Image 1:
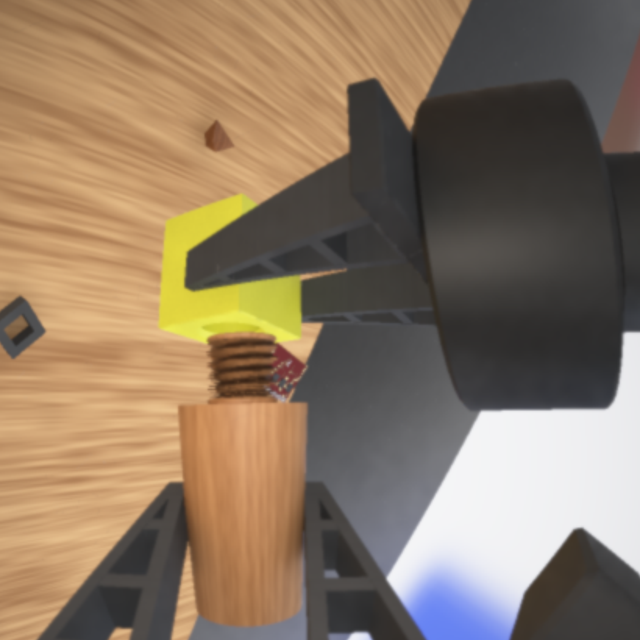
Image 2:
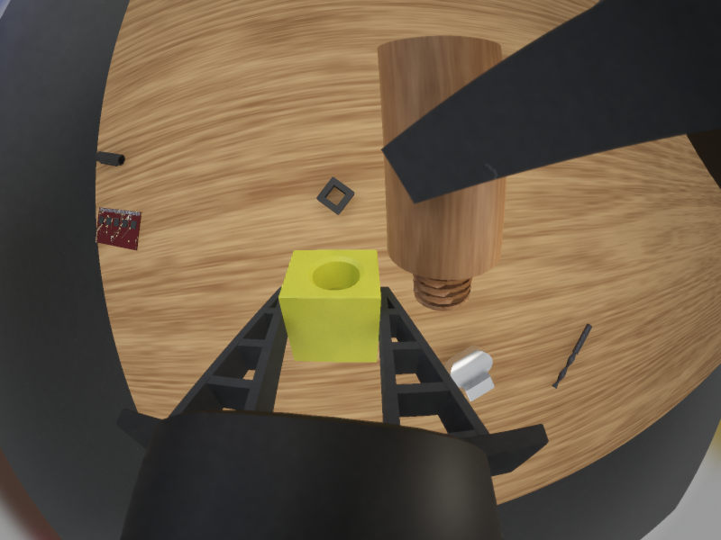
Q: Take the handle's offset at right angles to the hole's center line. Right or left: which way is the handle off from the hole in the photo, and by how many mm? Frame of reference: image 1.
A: Right, 3 mm
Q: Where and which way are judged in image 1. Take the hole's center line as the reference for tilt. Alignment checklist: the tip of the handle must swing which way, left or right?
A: right
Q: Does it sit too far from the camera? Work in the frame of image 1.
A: No.
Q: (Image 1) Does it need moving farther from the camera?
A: Yes.
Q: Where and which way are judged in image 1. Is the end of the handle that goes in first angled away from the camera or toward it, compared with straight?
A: toward
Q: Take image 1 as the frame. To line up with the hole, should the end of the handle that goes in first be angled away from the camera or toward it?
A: away
